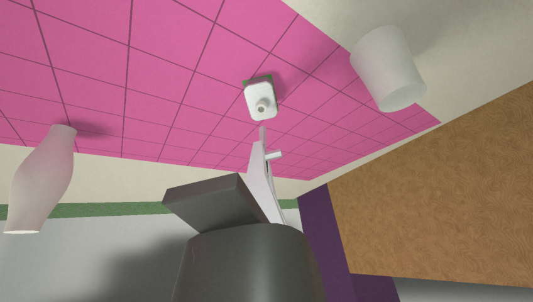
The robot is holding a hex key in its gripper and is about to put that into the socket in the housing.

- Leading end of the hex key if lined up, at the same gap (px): [261, 117]
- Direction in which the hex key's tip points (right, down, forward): [-0.01, -0.61, 0.79]

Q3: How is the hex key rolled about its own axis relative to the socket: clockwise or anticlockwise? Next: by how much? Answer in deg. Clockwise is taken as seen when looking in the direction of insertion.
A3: Hard to tell from this view: probably between 26° clockwise and 11° anticlockwise. A closer look or another angle would help.
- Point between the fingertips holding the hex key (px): [261, 149]
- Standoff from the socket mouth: 16.1 mm
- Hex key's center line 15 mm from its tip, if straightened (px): [262, 137]
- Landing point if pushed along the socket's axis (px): [262, 119]
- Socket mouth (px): [261, 109]
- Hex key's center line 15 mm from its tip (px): [262, 137]

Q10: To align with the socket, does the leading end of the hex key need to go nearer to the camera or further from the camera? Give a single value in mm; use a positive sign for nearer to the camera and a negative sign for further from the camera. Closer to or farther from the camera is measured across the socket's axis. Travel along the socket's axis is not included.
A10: 11.0

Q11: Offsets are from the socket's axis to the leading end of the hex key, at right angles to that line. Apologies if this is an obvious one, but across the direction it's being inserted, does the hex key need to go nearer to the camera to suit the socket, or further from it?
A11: nearer

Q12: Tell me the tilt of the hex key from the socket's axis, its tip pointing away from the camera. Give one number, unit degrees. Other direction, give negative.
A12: 1
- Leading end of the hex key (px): [262, 128]
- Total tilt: 1°
